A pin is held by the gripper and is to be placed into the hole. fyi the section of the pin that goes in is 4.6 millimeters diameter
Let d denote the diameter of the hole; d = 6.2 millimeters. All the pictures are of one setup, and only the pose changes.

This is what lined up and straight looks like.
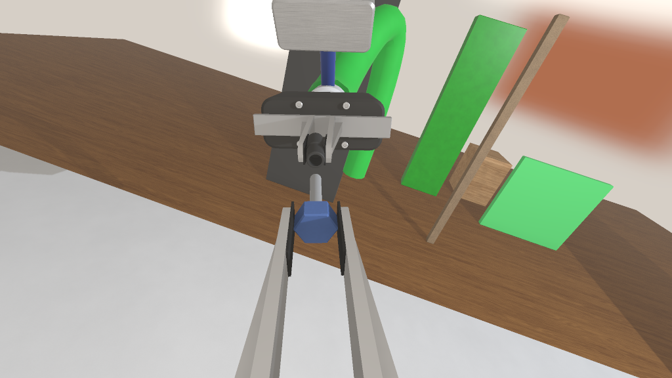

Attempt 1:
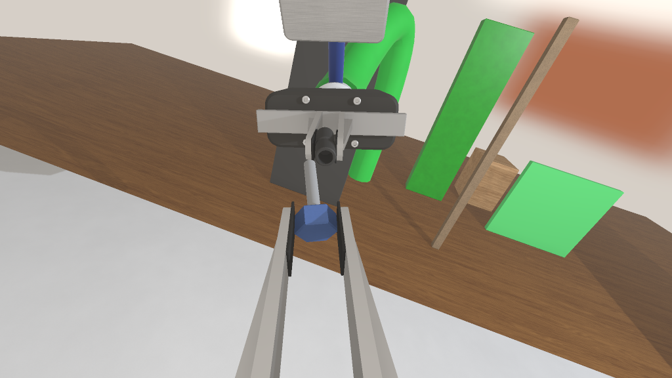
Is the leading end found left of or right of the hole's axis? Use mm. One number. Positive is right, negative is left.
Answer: -6
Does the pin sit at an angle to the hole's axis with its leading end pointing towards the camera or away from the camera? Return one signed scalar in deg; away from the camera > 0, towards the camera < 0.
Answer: -19

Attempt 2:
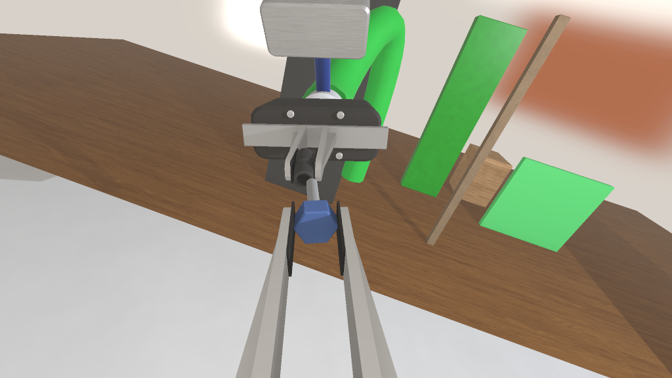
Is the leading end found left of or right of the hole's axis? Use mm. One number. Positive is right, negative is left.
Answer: +3
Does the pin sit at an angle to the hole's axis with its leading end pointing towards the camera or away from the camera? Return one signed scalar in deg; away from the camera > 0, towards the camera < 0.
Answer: +5
